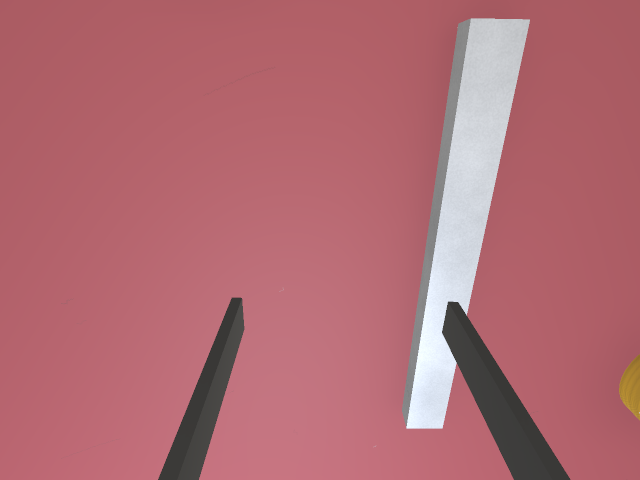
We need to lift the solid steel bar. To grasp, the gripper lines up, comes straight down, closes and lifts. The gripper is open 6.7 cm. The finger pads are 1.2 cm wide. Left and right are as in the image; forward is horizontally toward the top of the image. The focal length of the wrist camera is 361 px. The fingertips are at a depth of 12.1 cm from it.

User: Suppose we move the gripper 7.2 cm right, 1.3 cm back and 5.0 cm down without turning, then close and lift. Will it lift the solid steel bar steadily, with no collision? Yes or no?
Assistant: Yes

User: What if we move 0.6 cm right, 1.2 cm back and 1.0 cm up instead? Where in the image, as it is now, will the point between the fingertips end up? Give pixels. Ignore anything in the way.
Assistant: (365, 363)

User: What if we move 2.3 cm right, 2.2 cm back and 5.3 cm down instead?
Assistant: (381, 287)

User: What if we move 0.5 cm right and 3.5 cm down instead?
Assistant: (350, 266)

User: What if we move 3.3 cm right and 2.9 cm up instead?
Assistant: (478, 379)
